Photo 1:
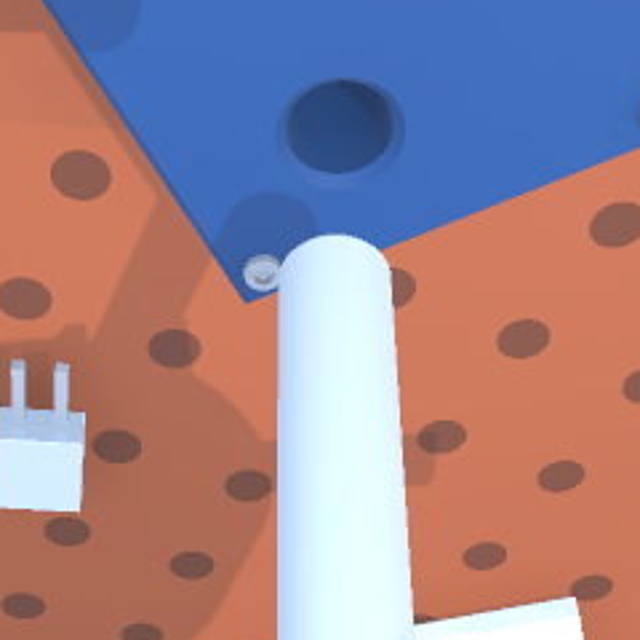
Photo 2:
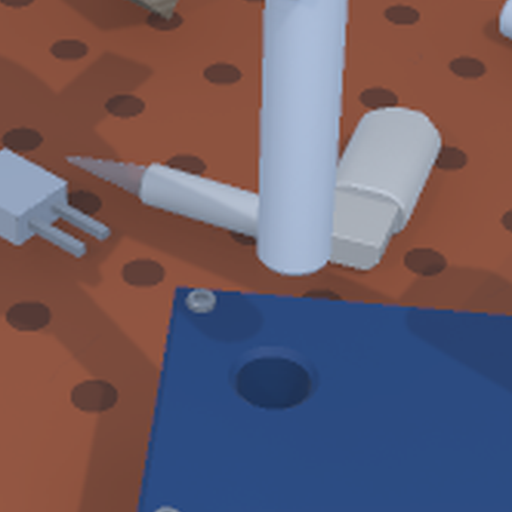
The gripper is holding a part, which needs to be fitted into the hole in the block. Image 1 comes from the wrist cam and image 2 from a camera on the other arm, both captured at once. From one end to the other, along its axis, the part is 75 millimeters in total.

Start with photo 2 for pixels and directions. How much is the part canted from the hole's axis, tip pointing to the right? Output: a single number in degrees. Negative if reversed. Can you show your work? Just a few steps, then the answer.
Tip at (293, 255)
30 mm back along its center line: (301, 106)
If it were straight, that would be at (305, 113)
The difference has a component of 4.5 px to the left
At about 6.21 px/mm, that's 4.5 / 6.21 = 0.7 mm
Its rear end leans asin(0.7 / 30) = 1° that way, so its tip points to the right
Answer: 1

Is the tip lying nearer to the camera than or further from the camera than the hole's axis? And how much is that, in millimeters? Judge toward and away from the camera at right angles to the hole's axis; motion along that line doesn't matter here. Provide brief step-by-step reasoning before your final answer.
Photo 2: tip at (293, 255), hole at (273, 377)
Photo 1: tip at (334, 272), hole at (340, 135)
Let g be the gap along the axis, d the offset away from photo 2's camera, and s the offset to the right in photo 2
s ≈ 1.9 mm
In photo 2 it looks 21.3 mm out along the axis: 0.72 g + 0.69 d = 21.3
In photo 1 it looks -2.4 mm across the axis (right is positive): -0.94 d - 0.33 s = -2.4
Solving: g = 27.8 mm, d = 1.9 mm
Answer: Further, 1.9 mm

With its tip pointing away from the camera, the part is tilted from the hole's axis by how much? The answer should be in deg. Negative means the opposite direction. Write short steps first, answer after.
If it were straight, the part would be seen about 50° from end-on
It's seen about 53° from end-on
Its rear end leans 53 - 50 = 3° further from the camera, so its tip points nearer to the camera
Answer: -3

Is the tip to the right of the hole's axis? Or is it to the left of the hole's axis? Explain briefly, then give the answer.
Tip at (293, 255), hole at (273, 377)
Gap along the axis ≈ 27.8 mm
Pushed straight in, it lands at (284, 370)
Its miss has a component of 10.5 px to the right
Scale that way ≈ 5.46 px/mm
Offset = 10.5 / 5.46 = 1.9 mm
Answer: Right
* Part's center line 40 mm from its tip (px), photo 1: (343, 558)
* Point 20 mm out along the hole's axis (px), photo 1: (351, 234)
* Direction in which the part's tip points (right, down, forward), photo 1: [0.00, -0.79, 0.61]
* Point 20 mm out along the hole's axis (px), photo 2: (279, 295)
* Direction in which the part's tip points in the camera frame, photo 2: [-0.03, 0.76, 0.65]
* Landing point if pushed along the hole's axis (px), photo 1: (320, 129)

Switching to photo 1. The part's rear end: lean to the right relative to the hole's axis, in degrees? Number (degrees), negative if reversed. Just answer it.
-3

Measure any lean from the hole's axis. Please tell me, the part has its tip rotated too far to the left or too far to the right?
Too far to the right.
